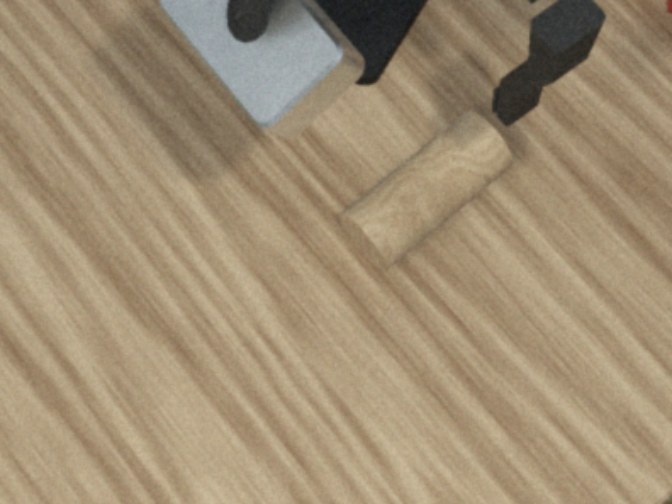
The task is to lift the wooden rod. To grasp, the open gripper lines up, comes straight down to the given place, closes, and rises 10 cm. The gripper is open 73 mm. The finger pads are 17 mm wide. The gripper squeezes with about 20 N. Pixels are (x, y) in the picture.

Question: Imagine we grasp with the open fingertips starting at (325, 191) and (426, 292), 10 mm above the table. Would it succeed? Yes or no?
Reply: Yes
